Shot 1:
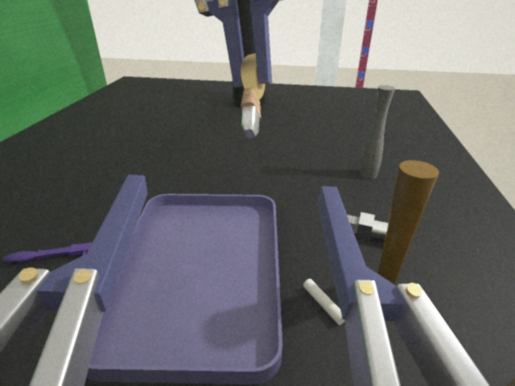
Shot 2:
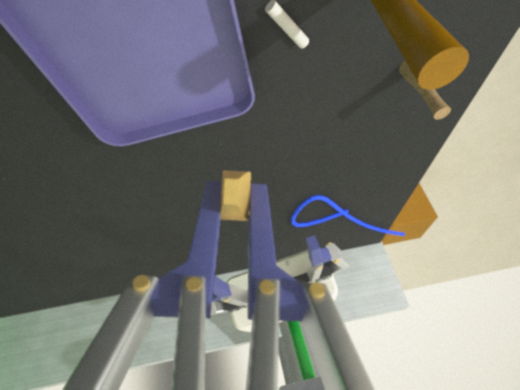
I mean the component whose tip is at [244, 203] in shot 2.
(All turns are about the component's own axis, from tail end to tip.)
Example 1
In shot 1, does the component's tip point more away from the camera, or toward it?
Toward
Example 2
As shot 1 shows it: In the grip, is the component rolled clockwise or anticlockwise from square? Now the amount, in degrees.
0°
